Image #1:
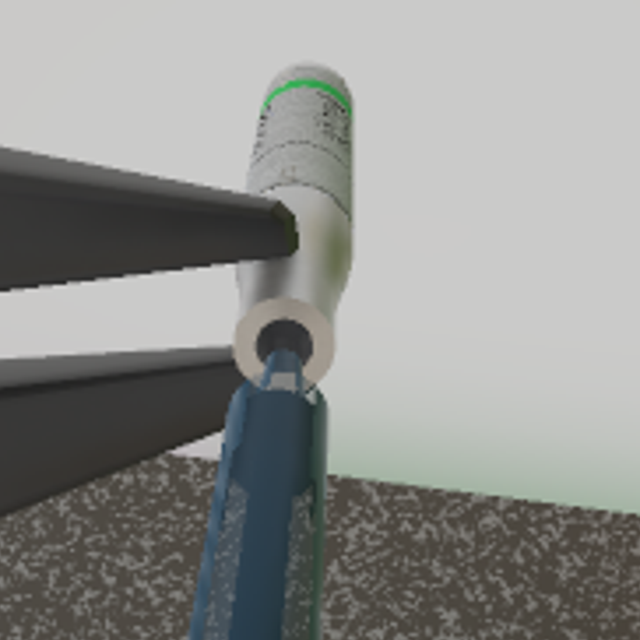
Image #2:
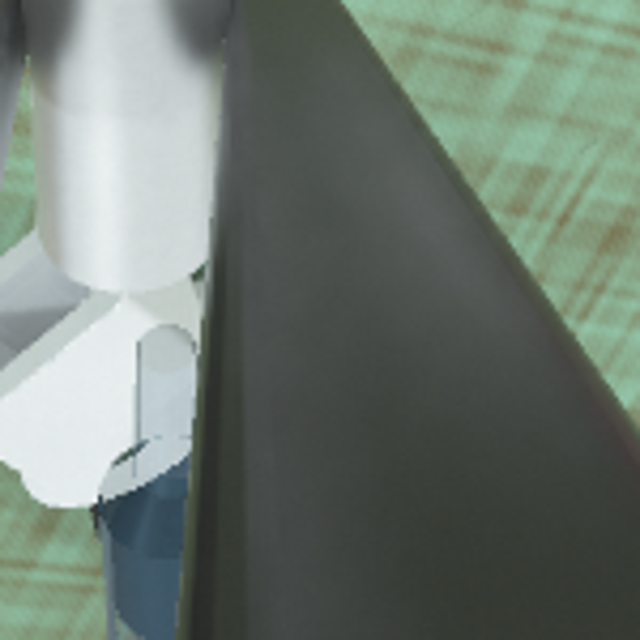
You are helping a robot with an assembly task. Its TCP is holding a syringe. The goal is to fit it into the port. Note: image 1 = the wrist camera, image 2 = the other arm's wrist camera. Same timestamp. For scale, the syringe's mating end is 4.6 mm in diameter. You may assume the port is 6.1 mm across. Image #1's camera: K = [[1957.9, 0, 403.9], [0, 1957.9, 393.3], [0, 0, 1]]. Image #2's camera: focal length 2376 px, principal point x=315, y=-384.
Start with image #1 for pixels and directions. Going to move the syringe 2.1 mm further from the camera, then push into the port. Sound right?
Yes. It's already straight, so go ahead.
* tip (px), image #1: x=284, y=367
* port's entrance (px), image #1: x=284, y=346
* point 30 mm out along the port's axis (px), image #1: x=273, y=455
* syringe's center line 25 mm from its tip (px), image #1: x=273, y=461
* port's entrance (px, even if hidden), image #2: x=130, y=219
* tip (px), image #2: x=166, y=348
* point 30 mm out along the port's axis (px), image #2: x=137, y=540
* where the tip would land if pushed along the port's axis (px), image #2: x=165, y=210
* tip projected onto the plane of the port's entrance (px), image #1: x=287, y=327
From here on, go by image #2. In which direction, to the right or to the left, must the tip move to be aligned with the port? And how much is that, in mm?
2.0 mm left
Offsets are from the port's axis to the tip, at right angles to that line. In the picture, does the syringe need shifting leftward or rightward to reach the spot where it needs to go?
It needs shifting leftward.
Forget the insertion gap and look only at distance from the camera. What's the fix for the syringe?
Move it toward the camera.
